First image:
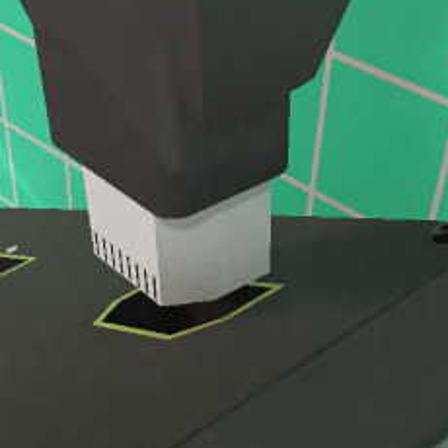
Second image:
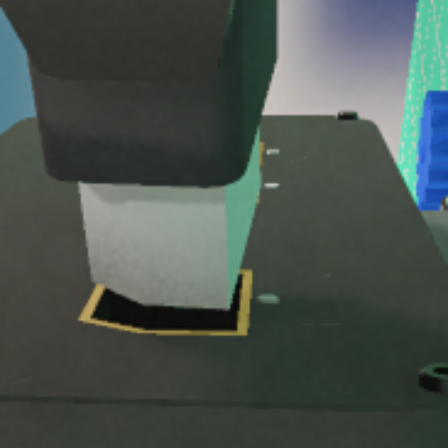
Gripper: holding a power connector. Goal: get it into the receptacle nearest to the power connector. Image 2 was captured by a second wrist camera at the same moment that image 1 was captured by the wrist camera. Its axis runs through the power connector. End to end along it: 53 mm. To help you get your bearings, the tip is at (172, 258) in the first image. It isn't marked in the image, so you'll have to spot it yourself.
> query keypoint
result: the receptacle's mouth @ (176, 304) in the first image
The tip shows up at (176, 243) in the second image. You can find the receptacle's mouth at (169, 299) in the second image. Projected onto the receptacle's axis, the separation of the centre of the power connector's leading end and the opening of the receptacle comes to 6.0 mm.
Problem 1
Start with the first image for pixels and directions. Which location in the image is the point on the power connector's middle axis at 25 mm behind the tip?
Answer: (158, 59)
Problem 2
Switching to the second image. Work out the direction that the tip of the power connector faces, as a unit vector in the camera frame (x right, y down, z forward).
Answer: [0.07, 0.69, 0.72]
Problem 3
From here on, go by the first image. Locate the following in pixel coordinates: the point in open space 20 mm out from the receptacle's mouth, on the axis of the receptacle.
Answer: (131, 149)
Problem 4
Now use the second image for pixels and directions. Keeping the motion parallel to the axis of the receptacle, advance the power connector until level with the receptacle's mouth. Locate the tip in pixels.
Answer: (176, 301)
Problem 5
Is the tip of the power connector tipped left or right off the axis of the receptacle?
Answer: Right
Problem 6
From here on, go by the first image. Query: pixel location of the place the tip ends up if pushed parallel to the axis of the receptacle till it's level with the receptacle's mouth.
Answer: (185, 302)
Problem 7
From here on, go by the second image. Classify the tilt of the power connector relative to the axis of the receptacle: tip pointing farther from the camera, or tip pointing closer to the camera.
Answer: Farther
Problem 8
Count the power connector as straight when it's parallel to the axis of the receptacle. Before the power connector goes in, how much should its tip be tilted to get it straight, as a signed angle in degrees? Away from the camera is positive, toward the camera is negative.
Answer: -20°
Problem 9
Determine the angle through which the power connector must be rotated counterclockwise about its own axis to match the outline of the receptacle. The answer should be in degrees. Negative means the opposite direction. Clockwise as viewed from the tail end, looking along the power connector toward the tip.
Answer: 7
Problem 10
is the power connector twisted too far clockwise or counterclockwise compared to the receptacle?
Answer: clockwise
